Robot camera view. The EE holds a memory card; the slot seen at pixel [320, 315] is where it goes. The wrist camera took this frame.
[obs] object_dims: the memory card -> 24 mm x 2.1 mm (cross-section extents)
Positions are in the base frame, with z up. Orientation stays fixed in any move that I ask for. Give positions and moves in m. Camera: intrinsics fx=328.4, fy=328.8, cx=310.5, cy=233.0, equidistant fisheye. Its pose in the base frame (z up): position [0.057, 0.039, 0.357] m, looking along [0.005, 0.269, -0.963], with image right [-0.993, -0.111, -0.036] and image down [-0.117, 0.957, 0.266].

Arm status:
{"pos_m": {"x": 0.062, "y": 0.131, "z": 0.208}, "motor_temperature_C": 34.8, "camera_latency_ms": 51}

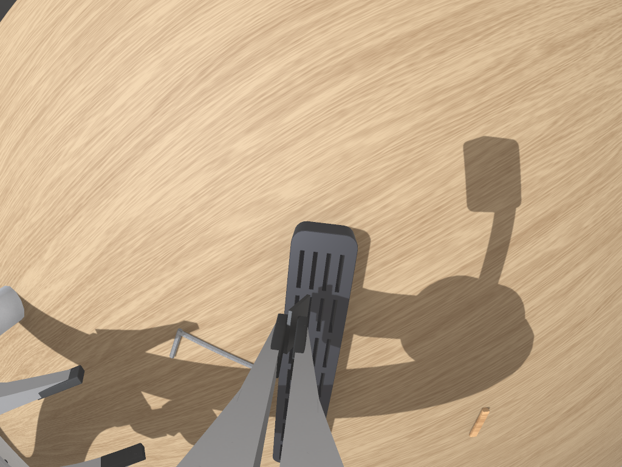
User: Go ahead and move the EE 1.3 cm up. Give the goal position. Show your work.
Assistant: Now at {"x": 0.062, "y": 0.131, "z": 0.208}
Move by {"x": 0.000, "y": 0.000, "z": 0.013}
x: 0.062 + 0.000 = 0.062
y: 0.131 + 0.000 = 0.131
z: 0.208 + 0.013 = 0.221
So: {"x": 0.062, "y": 0.131, "z": 0.221}
